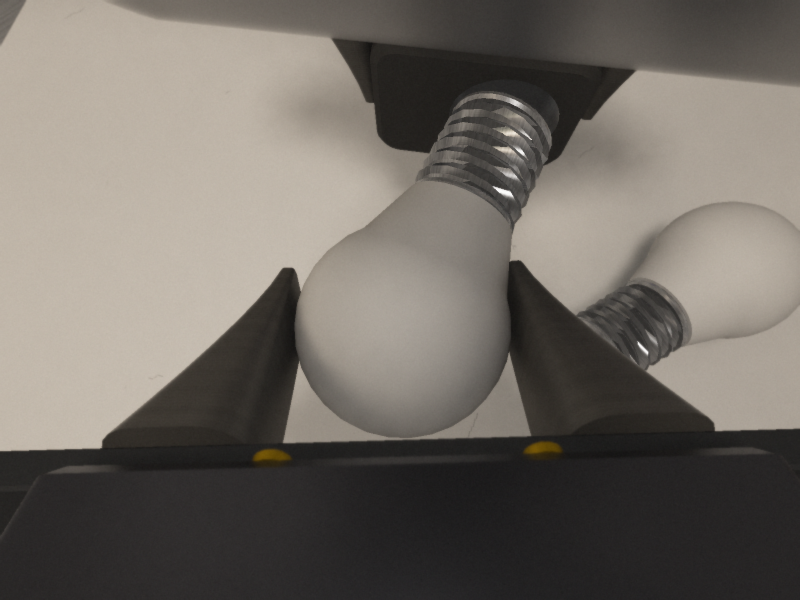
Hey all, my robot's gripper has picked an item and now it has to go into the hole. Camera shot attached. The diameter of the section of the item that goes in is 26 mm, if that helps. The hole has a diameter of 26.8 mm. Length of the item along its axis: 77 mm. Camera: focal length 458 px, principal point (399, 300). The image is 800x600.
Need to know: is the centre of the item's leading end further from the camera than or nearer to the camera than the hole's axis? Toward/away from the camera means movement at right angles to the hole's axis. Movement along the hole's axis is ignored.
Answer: nearer

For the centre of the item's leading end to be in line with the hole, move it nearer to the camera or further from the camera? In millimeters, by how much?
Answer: 2.2 mm further

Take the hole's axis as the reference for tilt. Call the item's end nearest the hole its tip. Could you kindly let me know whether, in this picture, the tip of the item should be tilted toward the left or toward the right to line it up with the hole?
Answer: The tip should be tilted toward the left.

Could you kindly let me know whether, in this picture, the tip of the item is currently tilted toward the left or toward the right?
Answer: The tip is tilted toward the right.
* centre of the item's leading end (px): (501, 129)
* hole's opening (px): (502, 119)
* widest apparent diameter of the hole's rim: 110 px
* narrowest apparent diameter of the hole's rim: 73 px
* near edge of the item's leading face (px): (506, 93)
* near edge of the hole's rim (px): (506, 79)
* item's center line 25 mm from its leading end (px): (459, 214)
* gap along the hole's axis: 4.6 mm
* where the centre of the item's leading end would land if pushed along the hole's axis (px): (503, 114)
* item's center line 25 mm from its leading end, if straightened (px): (491, 223)
